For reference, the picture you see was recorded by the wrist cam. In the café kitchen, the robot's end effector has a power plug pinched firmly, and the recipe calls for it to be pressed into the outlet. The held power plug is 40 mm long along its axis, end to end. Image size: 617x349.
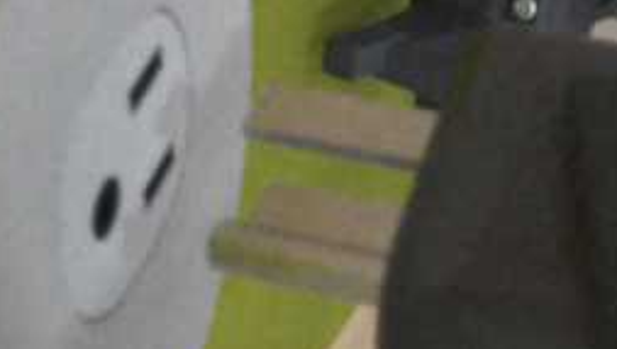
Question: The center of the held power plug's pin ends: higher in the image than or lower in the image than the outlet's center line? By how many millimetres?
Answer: lower, 0.8 mm

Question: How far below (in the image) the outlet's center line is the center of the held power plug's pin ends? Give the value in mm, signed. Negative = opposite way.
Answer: 0.8

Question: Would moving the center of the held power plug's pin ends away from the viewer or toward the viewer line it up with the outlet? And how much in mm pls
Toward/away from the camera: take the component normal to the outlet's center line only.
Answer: away, 3.2 mm

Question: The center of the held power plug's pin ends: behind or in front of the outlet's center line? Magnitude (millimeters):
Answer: in front, 3.2 mm

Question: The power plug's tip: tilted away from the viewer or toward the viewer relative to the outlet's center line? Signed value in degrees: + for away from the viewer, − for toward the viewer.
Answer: 0

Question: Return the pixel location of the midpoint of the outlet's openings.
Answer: (132, 165)

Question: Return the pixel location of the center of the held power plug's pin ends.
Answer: (236, 196)

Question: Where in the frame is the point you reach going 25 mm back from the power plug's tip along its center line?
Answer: (510, 255)

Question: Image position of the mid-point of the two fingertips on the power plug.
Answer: (580, 213)

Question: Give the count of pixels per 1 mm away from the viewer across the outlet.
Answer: 3.8

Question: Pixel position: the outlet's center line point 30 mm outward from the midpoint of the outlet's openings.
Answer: (442, 231)

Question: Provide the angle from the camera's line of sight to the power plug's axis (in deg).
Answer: 74°

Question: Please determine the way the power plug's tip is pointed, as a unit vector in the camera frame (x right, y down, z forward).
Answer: [-0.96, -0.19, 0.22]

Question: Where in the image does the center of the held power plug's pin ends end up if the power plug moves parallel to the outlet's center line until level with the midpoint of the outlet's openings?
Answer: (118, 171)

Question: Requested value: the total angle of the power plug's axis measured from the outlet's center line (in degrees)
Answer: 0°

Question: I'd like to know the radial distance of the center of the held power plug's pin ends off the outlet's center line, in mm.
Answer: 3.3 mm
